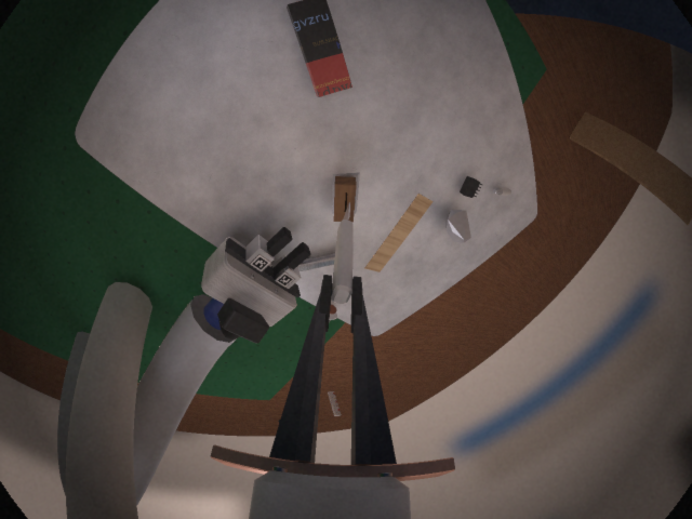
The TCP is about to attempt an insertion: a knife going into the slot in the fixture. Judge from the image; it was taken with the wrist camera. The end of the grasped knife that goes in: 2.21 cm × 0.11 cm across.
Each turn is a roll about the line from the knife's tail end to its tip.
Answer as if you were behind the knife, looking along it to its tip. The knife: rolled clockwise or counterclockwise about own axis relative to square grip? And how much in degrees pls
15.4° clockwise
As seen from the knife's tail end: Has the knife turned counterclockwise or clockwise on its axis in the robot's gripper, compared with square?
clockwise
